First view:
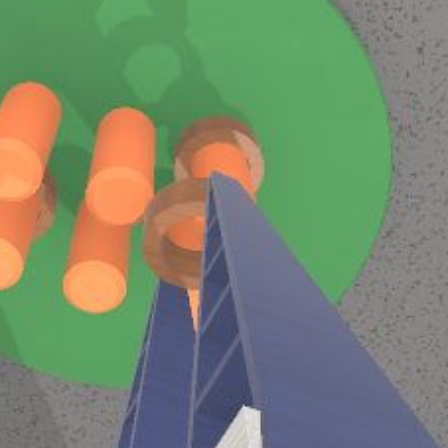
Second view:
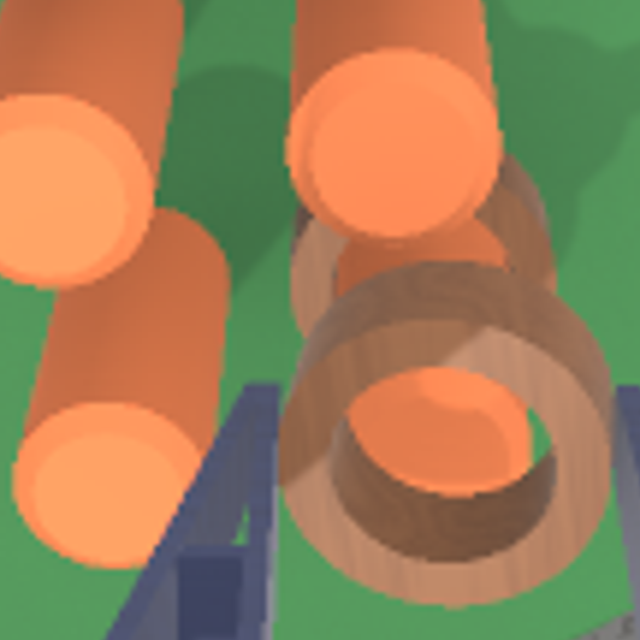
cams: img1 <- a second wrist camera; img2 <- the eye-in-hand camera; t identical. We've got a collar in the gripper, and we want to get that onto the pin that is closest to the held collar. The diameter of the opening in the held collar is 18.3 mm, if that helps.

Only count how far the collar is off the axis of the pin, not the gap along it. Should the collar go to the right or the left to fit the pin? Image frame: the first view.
It should go to the right.
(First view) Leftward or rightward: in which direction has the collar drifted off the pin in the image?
Leftward
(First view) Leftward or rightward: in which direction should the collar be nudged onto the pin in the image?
Rightward
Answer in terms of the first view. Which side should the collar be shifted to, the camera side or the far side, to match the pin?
The far side, 6 mm.
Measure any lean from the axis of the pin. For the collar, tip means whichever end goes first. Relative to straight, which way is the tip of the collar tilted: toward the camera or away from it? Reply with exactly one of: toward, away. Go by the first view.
toward
